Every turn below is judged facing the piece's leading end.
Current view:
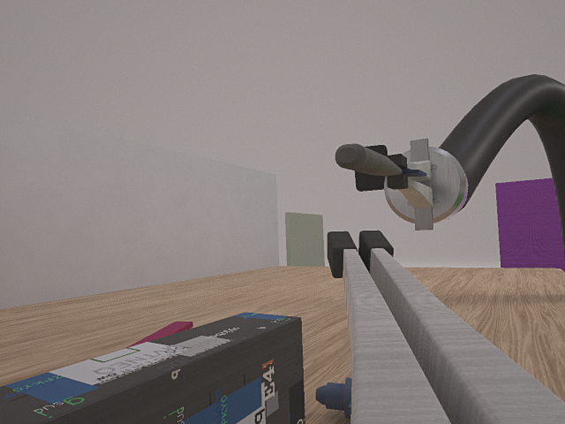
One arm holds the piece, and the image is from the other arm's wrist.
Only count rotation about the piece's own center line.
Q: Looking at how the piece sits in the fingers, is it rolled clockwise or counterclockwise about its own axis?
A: clockwise
